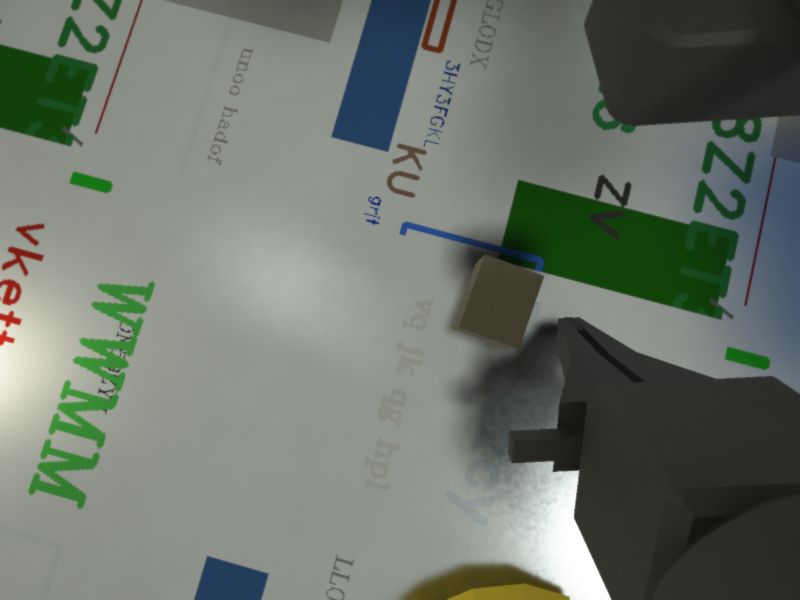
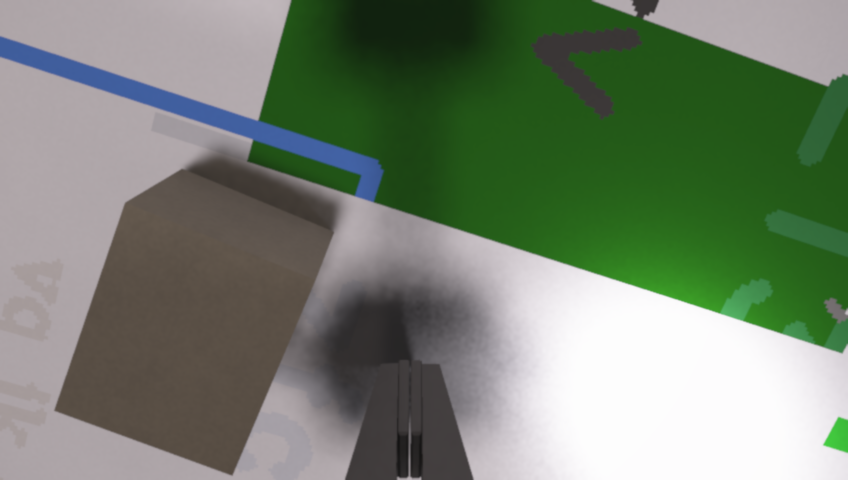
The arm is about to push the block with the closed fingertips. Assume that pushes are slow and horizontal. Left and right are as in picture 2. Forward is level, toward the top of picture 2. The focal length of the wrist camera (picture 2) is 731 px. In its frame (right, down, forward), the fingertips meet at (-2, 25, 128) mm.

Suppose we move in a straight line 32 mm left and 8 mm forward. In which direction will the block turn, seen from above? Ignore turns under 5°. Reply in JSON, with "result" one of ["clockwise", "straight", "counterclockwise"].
{"result": "clockwise"}

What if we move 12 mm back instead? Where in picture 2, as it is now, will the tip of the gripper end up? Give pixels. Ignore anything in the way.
(410, 445)
